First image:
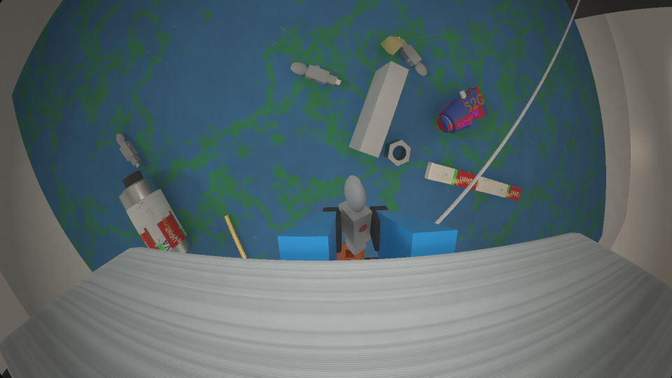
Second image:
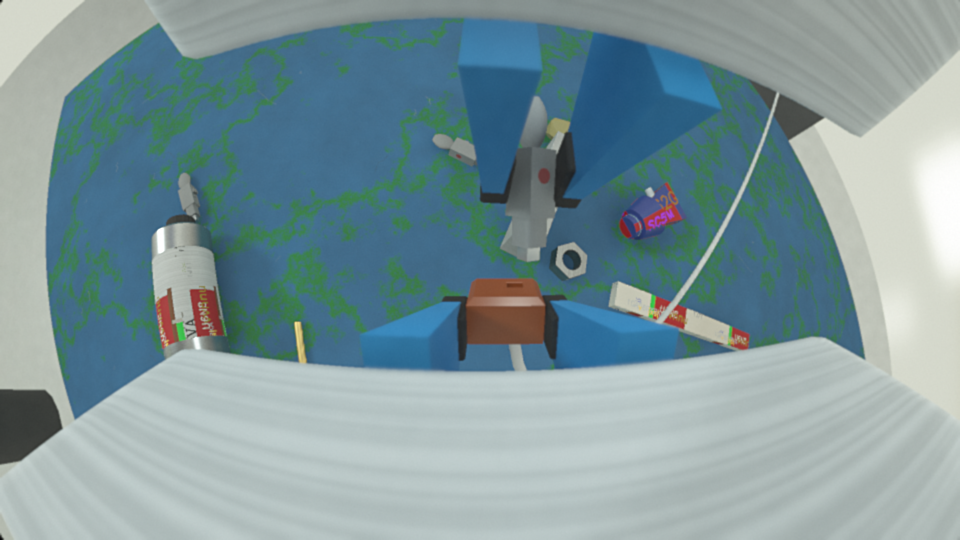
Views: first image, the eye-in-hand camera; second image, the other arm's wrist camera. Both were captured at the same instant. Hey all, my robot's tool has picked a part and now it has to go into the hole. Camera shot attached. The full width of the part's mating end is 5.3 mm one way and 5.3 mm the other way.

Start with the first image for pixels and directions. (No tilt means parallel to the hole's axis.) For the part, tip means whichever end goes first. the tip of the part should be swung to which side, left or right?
right
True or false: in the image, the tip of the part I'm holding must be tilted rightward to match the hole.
True
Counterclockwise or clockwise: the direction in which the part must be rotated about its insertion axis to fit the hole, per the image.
clockwise
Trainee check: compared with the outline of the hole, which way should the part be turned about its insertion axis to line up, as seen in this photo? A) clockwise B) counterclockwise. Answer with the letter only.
A
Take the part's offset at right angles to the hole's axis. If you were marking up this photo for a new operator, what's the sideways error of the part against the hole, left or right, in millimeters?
Right, 3.8 mm
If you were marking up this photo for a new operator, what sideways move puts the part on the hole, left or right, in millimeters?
Left, 3.8 mm
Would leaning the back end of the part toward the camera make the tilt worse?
No
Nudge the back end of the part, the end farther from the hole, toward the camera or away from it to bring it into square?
Toward the camera
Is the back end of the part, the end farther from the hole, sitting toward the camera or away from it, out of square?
Away from it
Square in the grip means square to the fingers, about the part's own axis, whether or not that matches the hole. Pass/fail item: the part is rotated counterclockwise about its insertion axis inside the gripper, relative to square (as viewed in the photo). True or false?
True
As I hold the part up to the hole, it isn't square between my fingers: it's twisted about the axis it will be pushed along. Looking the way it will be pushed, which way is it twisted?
Counterclockwise
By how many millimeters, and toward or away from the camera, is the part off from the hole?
3.9 mm toward the camera.
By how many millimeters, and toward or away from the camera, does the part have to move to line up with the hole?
3.9 mm away from the camera.
